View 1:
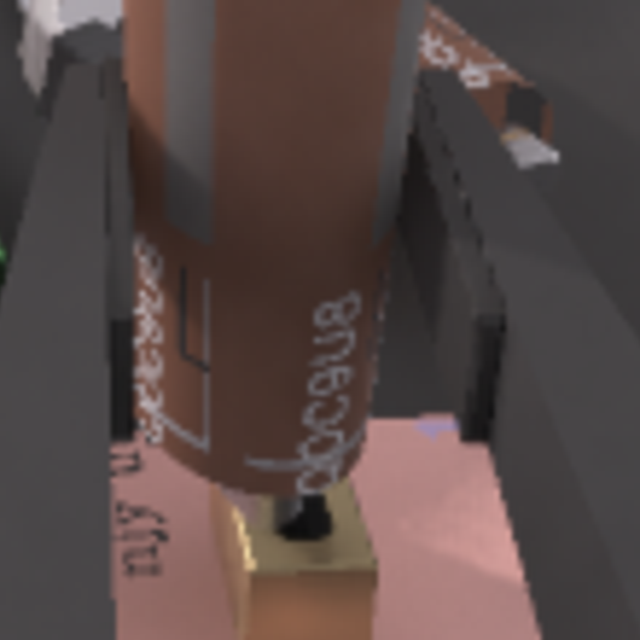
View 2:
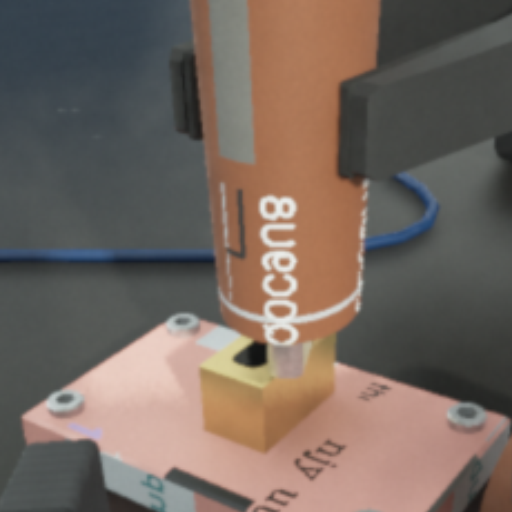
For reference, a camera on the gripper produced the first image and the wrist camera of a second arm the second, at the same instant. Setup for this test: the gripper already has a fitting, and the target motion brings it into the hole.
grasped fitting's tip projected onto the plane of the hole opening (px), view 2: (291, 355)
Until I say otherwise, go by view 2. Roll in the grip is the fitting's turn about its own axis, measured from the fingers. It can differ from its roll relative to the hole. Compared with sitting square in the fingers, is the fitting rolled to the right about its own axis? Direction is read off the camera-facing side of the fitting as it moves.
yes
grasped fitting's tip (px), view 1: (240, 479)
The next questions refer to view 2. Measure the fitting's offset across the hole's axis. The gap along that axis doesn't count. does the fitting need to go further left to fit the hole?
yes
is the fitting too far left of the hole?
no
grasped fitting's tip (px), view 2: (291, 355)
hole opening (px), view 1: (291, 484)
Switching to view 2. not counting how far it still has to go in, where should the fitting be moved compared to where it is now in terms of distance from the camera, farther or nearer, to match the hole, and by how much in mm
farther, 4 mm
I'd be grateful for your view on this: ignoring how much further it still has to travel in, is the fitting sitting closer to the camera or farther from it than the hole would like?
closer
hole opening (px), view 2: (269, 345)
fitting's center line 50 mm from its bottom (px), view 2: (285, 9)
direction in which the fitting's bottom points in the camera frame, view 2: [0.04, 0.82, 0.58]
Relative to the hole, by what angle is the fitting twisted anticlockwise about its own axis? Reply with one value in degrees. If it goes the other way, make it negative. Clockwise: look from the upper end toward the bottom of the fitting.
24
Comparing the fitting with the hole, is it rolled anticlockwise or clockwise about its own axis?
anticlockwise
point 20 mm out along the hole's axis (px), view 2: (265, 226)
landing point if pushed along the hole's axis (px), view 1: (240, 480)
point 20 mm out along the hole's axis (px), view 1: (304, 316)
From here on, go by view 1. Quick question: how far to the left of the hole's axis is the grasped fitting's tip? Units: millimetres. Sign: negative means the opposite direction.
5
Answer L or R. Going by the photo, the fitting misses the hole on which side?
L
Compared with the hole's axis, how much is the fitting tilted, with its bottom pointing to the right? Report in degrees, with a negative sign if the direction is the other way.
0
